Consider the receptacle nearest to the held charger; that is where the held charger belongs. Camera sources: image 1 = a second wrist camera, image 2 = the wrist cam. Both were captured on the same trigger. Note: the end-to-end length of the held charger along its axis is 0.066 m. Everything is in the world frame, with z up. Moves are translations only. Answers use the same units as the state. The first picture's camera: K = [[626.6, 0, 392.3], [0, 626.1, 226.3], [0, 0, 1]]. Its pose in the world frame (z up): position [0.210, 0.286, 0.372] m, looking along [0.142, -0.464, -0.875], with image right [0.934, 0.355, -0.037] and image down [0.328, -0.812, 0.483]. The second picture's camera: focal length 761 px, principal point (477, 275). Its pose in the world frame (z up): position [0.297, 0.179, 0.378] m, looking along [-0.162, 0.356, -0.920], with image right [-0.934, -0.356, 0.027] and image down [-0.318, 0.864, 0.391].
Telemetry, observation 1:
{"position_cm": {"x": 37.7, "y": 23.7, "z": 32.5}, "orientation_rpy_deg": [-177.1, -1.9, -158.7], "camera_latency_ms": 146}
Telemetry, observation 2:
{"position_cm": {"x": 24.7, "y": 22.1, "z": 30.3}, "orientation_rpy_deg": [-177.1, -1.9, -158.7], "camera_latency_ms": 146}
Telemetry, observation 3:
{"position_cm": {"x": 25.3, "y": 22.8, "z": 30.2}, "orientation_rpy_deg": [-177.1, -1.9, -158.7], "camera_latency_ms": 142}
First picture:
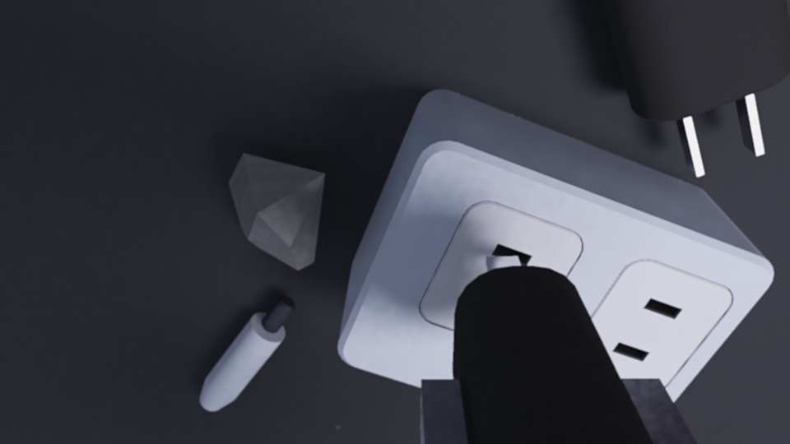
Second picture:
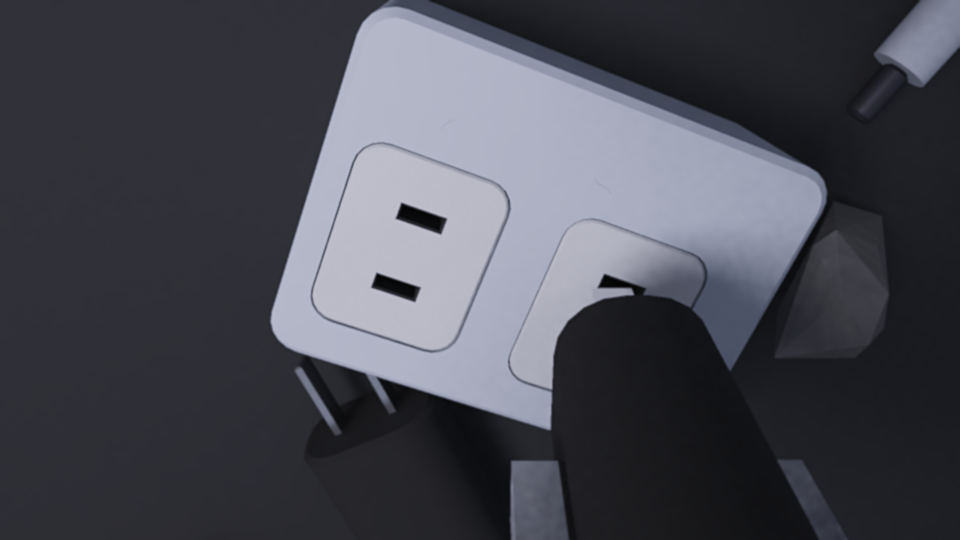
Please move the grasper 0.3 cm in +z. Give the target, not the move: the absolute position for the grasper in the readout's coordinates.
{"x": 25.3, "y": 22.8, "z": 30.5}
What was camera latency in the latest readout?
142 ms
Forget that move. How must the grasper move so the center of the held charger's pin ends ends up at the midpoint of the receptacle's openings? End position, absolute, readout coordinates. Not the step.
{"x": 25.3, "y": 22.8, "z": 30.0}
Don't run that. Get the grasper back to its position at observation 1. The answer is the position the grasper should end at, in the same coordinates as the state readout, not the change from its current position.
{"x": 37.7, "y": 23.7, "z": 32.5}
